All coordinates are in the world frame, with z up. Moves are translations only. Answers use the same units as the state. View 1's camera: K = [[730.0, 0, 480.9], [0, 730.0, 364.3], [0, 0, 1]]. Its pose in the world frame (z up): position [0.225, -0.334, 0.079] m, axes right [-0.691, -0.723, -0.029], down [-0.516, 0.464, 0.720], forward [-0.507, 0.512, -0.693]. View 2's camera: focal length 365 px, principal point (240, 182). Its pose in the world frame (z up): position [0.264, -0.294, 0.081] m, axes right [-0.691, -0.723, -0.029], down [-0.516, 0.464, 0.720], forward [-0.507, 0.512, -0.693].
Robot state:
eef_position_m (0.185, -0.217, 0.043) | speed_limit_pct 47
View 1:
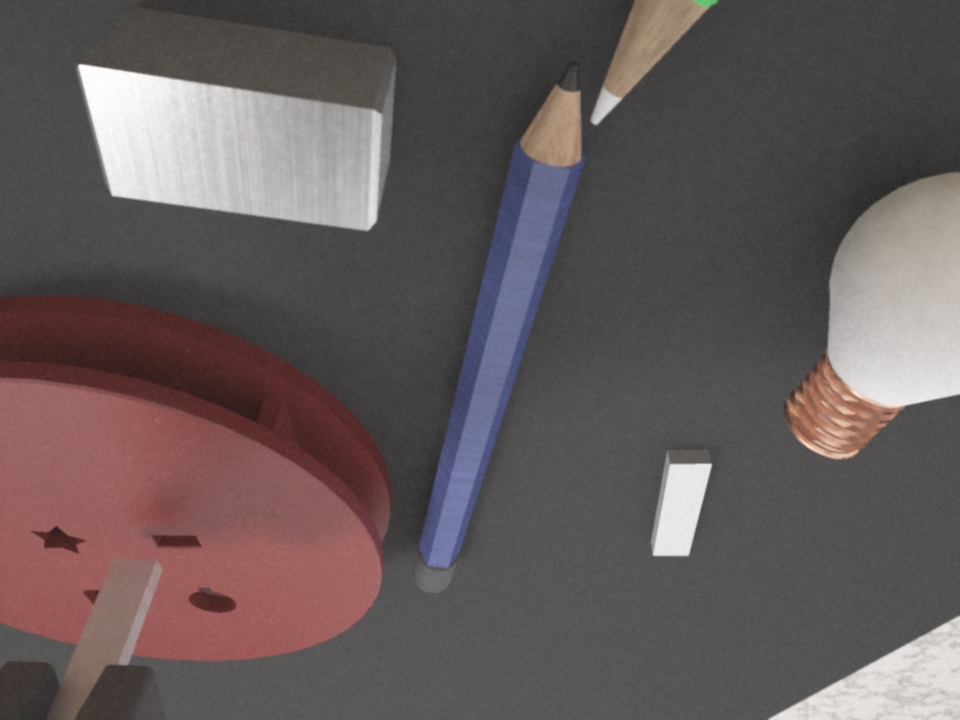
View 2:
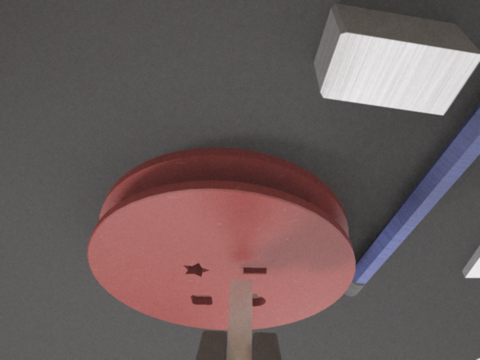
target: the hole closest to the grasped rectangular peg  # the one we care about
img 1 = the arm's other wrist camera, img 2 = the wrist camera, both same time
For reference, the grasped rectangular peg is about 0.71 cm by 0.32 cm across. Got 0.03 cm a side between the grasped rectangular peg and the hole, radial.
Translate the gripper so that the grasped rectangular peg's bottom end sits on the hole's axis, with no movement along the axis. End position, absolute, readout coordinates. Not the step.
(0.181, -0.220, 0.043)
